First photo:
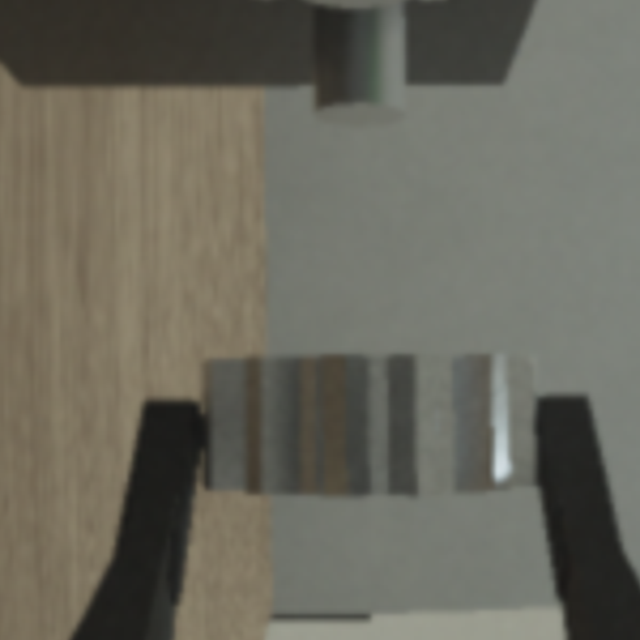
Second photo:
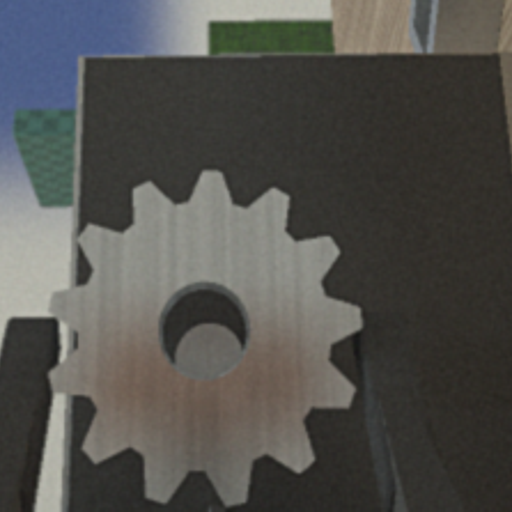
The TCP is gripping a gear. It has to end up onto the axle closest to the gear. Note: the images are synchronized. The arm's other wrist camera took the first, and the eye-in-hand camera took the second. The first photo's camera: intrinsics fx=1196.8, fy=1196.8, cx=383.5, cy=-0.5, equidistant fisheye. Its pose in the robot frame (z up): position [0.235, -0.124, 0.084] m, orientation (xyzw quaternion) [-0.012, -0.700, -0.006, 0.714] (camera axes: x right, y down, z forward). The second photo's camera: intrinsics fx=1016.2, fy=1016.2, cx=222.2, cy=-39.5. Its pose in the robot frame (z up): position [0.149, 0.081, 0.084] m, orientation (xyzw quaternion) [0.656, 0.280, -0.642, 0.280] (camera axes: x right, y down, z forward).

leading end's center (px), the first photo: (368, 363)
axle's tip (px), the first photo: (359, 115)
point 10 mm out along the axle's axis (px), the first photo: (360, 188)
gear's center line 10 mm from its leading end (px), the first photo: (369, 438)
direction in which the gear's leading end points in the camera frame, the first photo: [-0.01, -0.94, 0.35]
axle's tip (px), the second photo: (209, 359)
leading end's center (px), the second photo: (204, 333)
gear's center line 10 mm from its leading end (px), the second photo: (204, 331)
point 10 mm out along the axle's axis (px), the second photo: (209, 359)
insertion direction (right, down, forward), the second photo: [-0.01, 0.37, 0.93]
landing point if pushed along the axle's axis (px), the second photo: (205, 337)
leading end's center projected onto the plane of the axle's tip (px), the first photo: (365, 122)

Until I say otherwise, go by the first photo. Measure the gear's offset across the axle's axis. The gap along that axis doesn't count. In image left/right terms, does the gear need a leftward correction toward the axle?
Yes

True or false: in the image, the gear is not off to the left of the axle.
True

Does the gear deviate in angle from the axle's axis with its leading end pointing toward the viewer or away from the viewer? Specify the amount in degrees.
0 degrees

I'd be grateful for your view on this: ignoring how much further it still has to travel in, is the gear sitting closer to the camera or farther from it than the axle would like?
farther

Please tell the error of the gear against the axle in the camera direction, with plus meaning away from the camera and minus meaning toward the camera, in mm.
+3.8 mm

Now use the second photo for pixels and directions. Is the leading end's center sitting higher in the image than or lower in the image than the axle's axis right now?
higher

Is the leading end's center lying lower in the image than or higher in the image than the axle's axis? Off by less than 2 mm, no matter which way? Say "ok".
higher
